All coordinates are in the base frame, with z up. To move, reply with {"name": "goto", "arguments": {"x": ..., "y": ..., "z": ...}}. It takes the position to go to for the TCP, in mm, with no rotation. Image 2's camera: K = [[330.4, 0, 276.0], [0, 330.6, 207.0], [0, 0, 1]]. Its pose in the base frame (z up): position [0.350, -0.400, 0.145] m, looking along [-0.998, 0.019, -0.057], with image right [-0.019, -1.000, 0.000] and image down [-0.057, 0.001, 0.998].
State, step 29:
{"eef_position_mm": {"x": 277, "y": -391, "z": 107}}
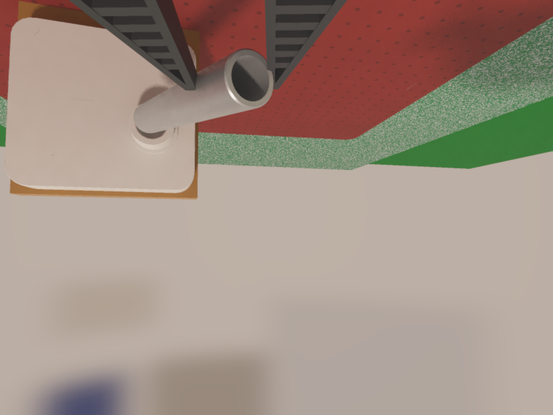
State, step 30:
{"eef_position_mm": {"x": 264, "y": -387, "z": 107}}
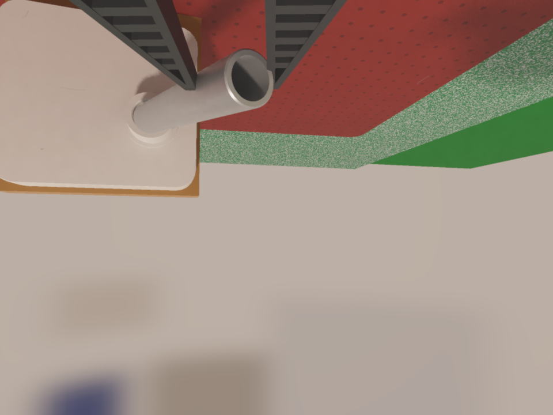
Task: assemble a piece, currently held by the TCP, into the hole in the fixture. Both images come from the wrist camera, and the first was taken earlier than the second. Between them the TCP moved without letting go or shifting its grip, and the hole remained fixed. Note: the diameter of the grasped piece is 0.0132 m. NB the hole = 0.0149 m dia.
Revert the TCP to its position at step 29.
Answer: {"name": "goto", "arguments": {"x": 277, "y": -391, "z": 107}}
